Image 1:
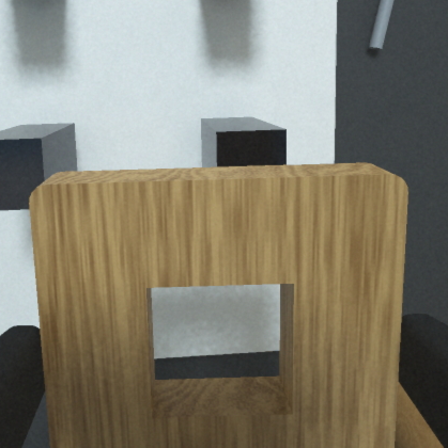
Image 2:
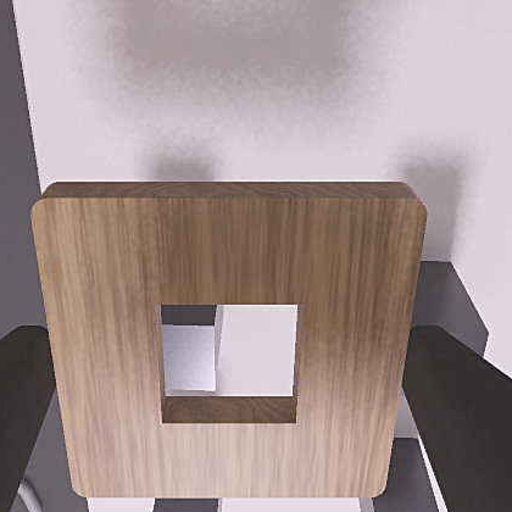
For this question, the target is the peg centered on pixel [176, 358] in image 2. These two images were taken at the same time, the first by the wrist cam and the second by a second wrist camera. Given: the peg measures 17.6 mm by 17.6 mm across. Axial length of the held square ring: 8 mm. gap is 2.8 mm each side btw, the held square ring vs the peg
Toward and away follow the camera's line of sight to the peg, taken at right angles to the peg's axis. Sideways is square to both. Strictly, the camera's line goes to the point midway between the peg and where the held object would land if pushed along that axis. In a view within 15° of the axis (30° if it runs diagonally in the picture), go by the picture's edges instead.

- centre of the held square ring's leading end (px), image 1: [216, 320]
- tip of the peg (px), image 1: [251, 165]
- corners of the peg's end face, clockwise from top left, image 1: [216, 131], [286, 129], [286, 197], [217, 201]
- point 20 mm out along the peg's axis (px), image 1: [275, 186]
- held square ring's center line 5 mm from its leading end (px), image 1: [219, 339]
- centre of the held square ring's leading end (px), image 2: [229, 342]
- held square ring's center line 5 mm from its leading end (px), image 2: [229, 357]
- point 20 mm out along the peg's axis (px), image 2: [165, 412]
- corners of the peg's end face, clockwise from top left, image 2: [135, 324], [214, 326], [215, 390], [140, 388]
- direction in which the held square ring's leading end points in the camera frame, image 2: [0.00, -0.50, 0.86]
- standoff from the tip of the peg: 28.2 mm
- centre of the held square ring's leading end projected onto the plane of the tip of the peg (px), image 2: [235, 271]
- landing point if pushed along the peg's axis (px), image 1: [200, 253]
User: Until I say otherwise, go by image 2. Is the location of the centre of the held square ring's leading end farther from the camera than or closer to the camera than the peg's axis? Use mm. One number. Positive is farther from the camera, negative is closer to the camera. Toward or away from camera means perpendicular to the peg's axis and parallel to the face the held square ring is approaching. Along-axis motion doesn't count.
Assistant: -24.2
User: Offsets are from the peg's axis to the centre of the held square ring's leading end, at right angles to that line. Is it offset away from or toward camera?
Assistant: Toward
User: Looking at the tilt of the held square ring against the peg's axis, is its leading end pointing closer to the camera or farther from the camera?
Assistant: farther
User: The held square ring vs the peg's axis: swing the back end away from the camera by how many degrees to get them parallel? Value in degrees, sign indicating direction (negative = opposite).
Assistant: 2
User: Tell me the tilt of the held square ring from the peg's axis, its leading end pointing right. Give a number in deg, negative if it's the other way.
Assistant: -3
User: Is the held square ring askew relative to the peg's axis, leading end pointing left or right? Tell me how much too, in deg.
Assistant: left, 3°
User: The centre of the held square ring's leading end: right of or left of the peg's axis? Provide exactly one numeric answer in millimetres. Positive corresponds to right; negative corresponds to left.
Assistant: 9.8
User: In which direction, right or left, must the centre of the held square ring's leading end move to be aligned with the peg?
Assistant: left
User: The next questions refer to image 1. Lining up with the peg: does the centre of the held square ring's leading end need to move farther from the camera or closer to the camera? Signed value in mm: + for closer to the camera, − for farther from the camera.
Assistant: 14.4
